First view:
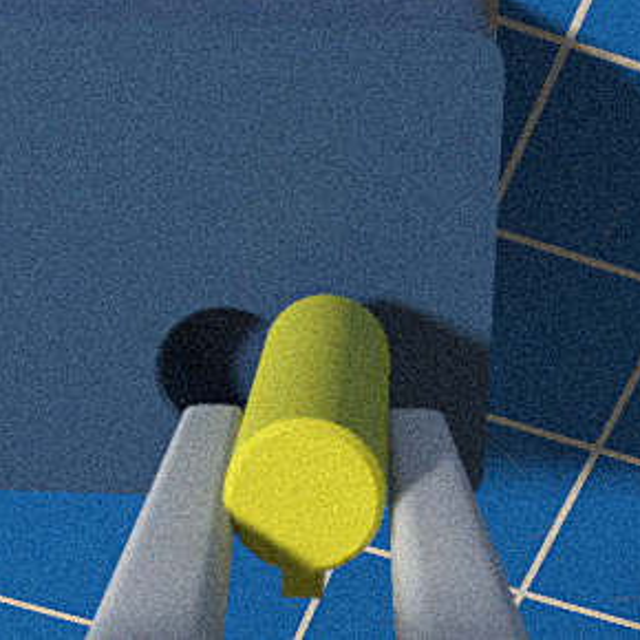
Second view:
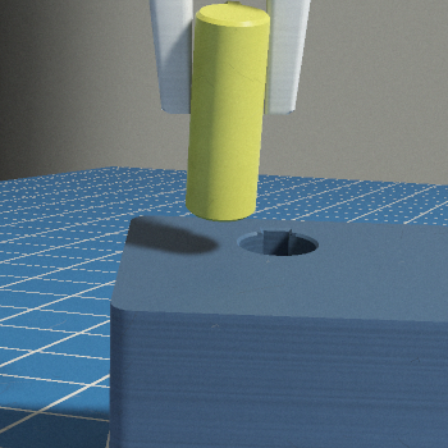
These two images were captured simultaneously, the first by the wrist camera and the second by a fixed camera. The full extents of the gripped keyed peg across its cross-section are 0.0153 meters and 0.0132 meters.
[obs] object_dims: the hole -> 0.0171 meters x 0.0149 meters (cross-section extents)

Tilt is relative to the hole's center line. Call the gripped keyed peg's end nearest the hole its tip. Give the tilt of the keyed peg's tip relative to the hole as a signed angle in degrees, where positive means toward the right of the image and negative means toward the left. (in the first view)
+2°
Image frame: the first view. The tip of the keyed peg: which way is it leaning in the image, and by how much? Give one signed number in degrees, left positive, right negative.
-2°
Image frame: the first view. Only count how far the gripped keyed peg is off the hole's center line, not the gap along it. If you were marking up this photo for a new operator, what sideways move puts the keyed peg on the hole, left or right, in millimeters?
Left, 10.7 mm
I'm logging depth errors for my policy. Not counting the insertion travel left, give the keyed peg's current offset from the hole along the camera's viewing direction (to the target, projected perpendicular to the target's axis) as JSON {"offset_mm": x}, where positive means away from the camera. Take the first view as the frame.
{"offset_mm": -7.7}
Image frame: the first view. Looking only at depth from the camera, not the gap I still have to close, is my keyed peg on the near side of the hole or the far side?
It's on the near side.
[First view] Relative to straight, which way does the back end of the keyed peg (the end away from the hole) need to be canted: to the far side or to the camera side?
Far side
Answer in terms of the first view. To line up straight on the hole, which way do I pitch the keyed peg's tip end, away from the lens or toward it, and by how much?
Toward the lens, 7°
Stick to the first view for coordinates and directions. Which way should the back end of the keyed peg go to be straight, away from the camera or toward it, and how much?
Away from the camera, 7 degrees.
